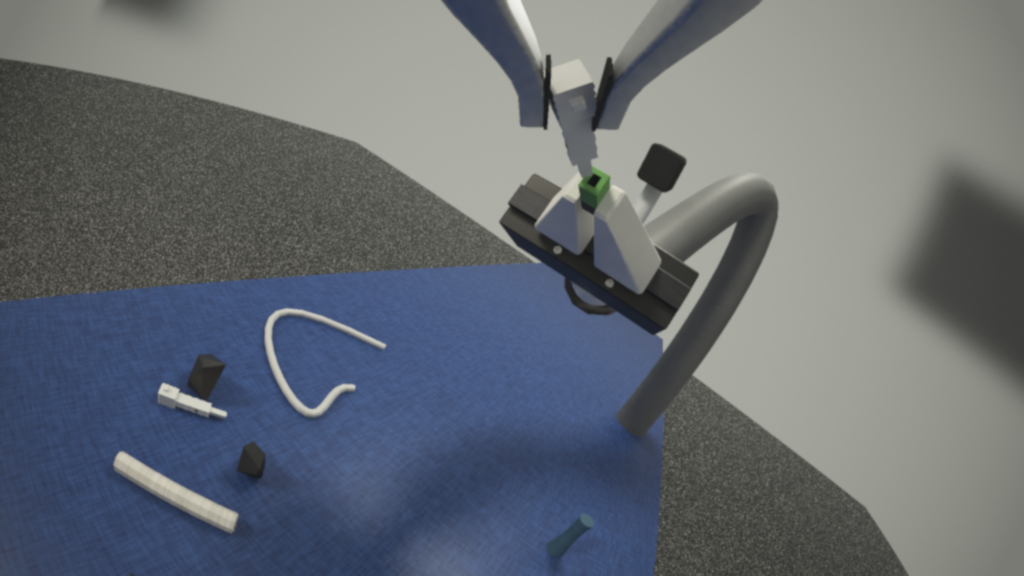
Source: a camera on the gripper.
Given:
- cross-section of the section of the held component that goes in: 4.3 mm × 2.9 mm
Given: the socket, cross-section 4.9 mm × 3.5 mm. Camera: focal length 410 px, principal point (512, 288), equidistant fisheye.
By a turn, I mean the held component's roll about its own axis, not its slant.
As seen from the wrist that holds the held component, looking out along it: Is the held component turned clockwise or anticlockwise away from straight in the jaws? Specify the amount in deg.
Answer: Anticlockwise, 18°
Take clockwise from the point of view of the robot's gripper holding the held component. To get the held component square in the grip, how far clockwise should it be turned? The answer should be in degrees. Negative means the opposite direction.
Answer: 18
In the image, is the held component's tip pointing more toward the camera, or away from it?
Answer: Away
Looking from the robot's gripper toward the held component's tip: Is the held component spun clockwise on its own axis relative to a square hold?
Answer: No
